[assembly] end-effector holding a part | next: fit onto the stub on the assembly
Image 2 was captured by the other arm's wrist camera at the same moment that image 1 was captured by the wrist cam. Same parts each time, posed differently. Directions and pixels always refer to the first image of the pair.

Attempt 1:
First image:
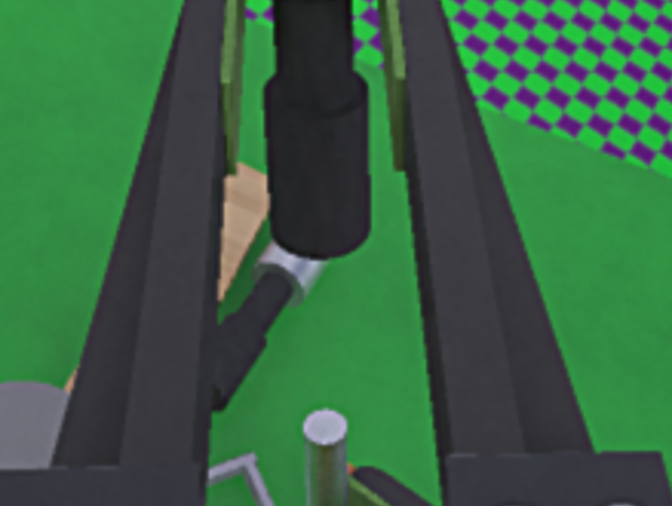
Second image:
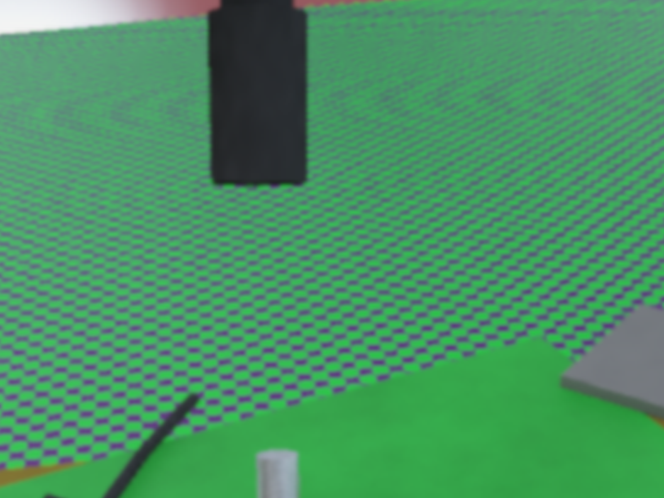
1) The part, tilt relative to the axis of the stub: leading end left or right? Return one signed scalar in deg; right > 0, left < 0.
0
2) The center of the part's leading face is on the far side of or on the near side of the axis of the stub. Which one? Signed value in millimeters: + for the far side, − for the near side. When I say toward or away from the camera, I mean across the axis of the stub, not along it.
-2.2
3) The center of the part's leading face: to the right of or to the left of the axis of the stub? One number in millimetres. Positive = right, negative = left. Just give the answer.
0.2
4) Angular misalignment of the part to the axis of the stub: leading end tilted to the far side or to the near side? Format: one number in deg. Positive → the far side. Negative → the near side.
-2
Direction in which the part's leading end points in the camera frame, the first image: [0.03, 0.90, 0.43]
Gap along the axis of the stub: 43.1 mm

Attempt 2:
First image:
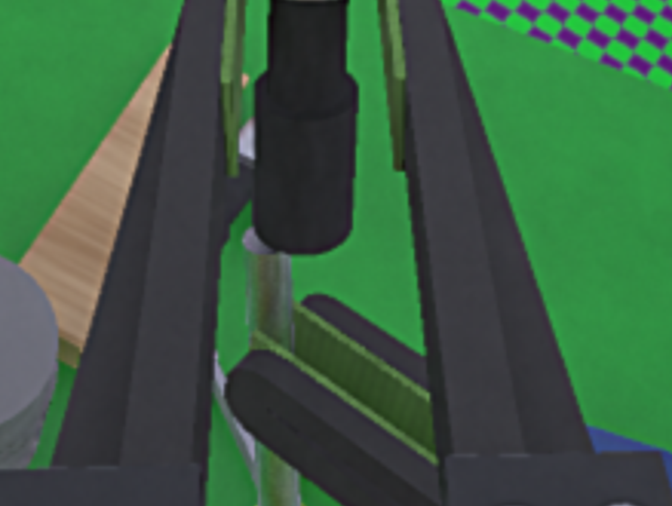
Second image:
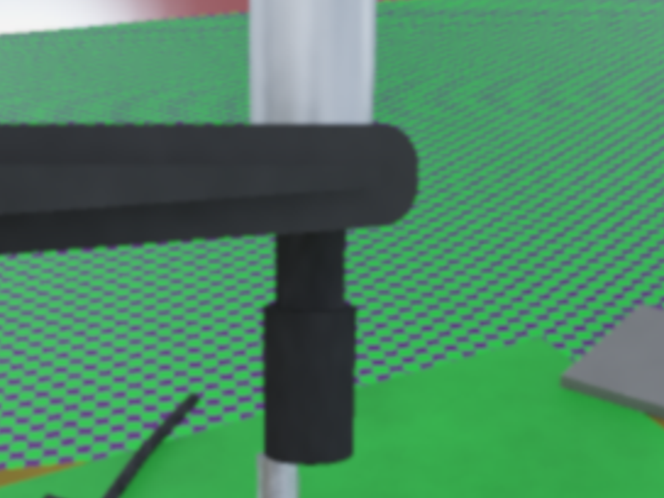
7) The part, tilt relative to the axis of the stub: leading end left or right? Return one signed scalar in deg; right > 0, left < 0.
-3
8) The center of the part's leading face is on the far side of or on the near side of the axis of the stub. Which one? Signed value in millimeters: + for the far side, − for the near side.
2.4
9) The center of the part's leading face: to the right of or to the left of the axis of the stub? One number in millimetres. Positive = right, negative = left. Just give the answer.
5.3
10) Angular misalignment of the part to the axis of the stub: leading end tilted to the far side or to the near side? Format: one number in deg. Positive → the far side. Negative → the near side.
0
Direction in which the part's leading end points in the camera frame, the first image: [-0.03, 0.89, 0.46]
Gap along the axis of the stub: 0.5 mm
